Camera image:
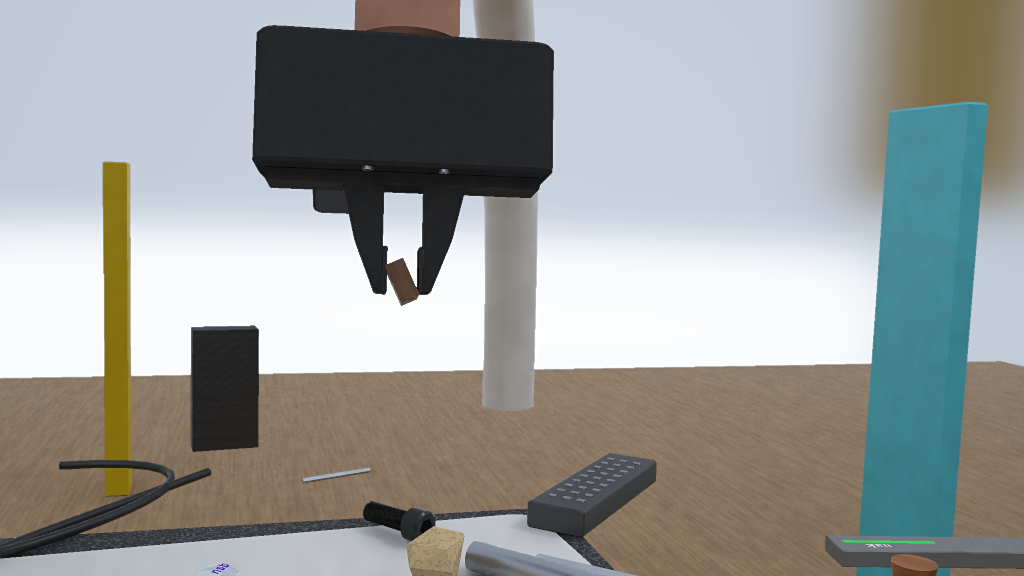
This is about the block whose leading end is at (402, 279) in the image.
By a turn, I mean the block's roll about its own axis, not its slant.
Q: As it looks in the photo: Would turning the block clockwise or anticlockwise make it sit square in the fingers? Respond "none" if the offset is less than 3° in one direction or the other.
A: Clockwise
